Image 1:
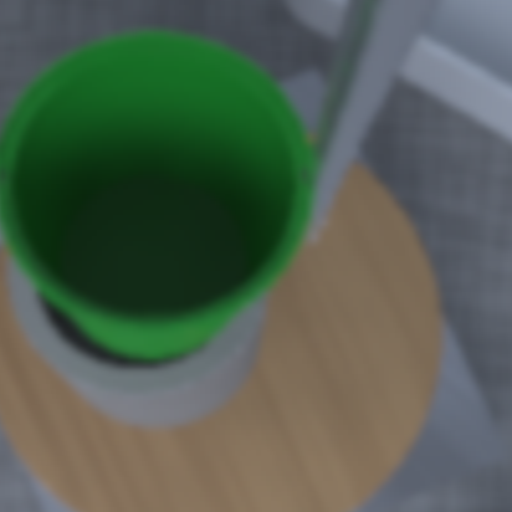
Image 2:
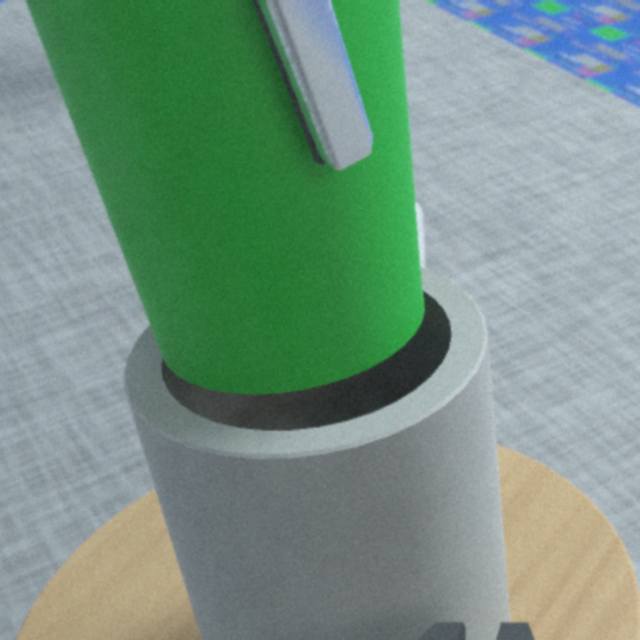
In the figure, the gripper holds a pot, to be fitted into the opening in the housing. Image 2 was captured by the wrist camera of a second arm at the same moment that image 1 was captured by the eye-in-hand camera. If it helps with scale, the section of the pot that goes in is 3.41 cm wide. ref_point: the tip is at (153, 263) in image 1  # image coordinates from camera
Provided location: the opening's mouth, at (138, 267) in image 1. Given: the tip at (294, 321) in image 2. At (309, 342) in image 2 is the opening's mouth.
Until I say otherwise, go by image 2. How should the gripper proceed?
Swing the pot's upper end 3° towards the camera, pivoting on its tip. Shift the pot 1 mm right and 3 mm towards the camera. Then push it straight in.
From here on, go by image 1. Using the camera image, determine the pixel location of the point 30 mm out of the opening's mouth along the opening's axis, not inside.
(124, 226)
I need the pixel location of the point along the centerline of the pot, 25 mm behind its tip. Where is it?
(153, 228)
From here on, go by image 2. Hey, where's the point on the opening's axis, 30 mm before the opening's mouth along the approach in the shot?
(268, 128)
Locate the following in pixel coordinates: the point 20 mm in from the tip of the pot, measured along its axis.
(263, 180)
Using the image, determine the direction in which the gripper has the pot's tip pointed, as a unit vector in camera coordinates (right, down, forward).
[0.05, 0.83, 0.56]
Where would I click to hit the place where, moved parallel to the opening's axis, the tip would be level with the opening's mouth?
(297, 334)
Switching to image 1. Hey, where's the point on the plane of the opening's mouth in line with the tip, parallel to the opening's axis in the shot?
(154, 266)
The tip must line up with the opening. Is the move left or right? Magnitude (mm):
3 mm left
